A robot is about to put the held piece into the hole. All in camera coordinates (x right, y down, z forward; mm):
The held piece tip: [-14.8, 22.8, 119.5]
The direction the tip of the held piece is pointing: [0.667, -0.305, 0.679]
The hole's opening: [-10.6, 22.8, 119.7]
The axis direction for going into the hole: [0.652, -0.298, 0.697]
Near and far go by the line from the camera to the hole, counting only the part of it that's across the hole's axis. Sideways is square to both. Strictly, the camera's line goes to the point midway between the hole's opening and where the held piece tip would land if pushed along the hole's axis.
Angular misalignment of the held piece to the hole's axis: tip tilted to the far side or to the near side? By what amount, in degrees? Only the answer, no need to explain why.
1 degree to the near side

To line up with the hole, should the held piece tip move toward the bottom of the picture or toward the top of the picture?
down

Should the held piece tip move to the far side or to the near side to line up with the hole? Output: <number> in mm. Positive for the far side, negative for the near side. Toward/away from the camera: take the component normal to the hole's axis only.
-2
